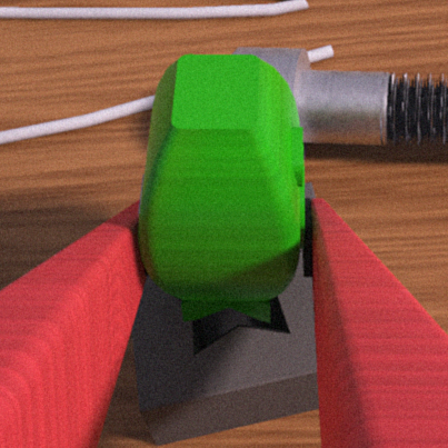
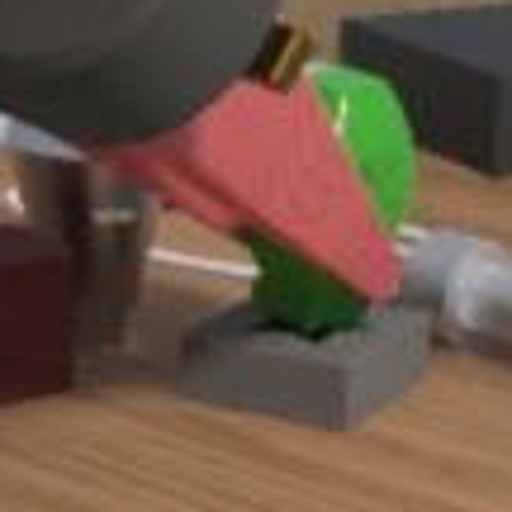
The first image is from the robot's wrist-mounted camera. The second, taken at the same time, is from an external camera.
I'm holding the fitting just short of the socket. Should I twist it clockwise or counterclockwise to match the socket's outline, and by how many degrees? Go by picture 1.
Counterclockwise, 11 degrees.
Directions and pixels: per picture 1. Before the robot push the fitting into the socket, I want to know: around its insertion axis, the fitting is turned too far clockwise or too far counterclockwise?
Too far clockwise
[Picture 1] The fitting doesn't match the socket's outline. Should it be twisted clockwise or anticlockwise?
anticlockwise
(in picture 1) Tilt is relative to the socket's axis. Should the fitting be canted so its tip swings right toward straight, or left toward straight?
Right
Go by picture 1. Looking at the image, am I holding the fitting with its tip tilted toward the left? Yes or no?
Yes
